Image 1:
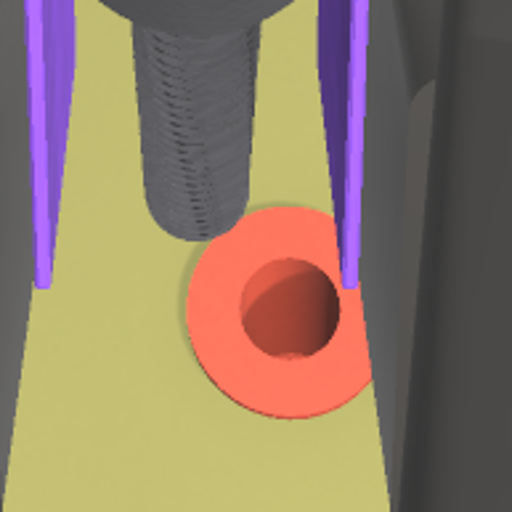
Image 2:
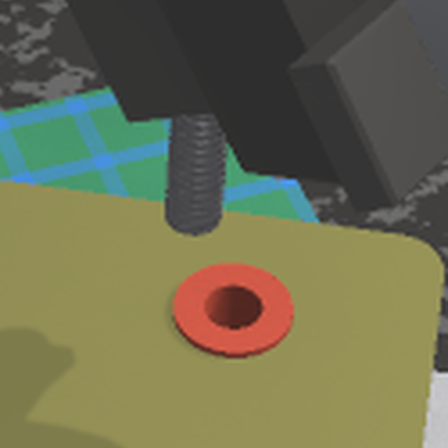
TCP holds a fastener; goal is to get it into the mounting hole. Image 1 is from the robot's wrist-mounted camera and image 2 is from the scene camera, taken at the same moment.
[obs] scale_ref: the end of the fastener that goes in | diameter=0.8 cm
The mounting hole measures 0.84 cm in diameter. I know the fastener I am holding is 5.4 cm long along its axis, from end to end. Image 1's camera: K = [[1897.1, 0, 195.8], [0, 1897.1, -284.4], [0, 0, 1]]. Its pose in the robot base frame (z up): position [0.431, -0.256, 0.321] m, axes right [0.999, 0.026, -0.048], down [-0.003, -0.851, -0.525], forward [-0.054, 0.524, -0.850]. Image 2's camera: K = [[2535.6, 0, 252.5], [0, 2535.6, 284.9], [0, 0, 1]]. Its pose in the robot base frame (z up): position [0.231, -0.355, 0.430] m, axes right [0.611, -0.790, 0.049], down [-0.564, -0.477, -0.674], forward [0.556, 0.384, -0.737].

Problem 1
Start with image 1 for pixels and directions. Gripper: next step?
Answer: Tilt the fastener's rear end 3° to the left, pivoting on its tip. Shift the fastener 7 mm to the right and 3 mm toward the bottom of the picture. Then guide it straight in.
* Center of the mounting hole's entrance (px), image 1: [289, 308]
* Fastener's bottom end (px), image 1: [196, 191]
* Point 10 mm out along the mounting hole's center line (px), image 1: [289, 275]
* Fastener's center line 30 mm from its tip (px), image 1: [196, 35]
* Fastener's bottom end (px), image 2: [192, 217]
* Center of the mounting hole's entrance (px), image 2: [233, 307]
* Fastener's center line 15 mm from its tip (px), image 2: [199, 135]
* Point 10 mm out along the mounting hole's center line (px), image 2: [236, 259]
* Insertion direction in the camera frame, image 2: [-0.05, 0.67, 0.74]
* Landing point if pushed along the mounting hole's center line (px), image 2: [188, 324]
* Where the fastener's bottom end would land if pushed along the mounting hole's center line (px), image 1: [208, 272]

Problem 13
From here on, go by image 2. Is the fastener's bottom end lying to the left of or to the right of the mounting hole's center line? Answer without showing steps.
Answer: Left

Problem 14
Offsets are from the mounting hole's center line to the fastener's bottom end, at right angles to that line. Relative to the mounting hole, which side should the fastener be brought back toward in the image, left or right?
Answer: Right
